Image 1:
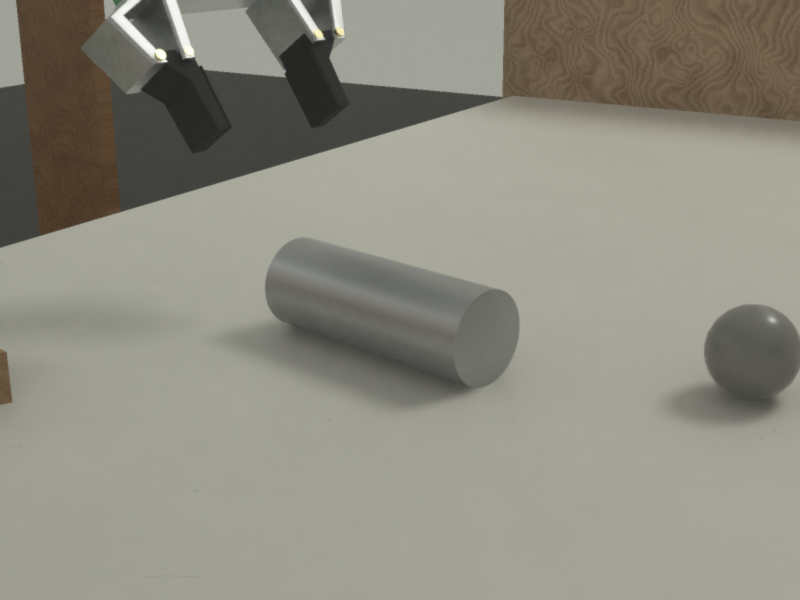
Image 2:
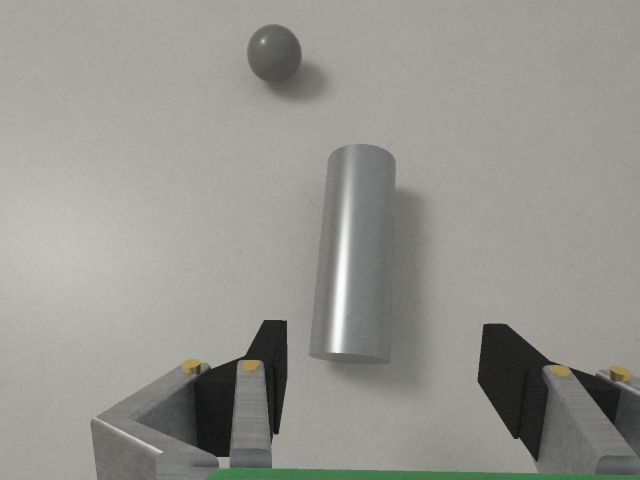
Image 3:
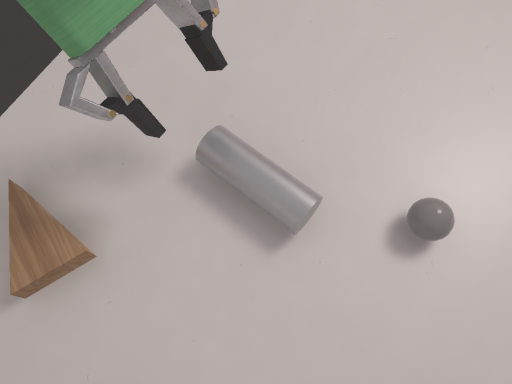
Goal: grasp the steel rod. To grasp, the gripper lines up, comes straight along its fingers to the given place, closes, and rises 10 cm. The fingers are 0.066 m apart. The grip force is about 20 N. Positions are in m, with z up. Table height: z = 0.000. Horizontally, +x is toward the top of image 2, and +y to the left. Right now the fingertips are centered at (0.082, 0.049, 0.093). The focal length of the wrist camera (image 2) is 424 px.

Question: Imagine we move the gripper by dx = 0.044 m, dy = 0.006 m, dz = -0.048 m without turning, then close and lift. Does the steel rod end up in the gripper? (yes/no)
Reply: no
